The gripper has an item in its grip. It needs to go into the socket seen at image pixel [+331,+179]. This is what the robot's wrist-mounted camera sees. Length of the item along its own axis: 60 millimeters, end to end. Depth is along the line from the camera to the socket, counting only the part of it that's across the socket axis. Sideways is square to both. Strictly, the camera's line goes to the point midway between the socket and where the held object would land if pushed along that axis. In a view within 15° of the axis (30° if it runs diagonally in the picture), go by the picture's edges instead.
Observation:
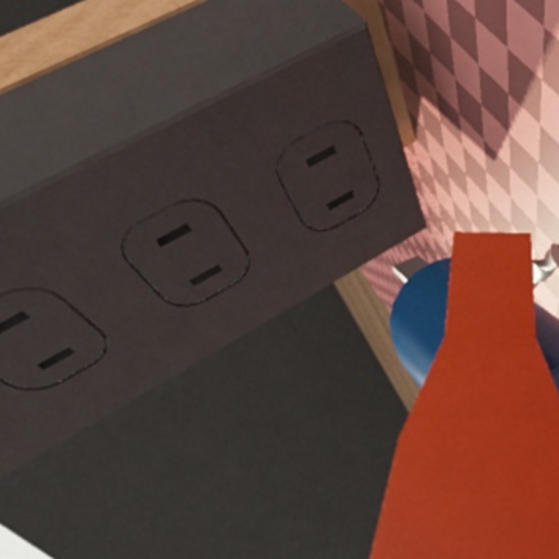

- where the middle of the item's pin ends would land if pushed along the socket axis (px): [361, 225]
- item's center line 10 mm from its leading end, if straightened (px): [436, 316]
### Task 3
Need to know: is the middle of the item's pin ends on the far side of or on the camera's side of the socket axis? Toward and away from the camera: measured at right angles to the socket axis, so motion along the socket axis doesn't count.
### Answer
far side
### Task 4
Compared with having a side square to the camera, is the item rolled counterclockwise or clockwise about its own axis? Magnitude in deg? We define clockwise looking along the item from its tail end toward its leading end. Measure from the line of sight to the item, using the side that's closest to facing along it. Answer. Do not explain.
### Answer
27 deg clockwise
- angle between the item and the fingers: 37 deg
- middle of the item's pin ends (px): [412, 287]
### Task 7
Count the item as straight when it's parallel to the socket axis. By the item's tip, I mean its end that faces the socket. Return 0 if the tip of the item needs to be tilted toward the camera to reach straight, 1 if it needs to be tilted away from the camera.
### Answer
0
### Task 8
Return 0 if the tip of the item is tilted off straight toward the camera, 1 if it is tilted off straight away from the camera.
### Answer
1
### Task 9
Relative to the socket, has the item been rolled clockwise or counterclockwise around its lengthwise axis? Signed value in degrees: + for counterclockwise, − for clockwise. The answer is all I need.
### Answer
-9
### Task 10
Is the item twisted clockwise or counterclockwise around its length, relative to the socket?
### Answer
clockwise
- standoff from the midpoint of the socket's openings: 25 mm
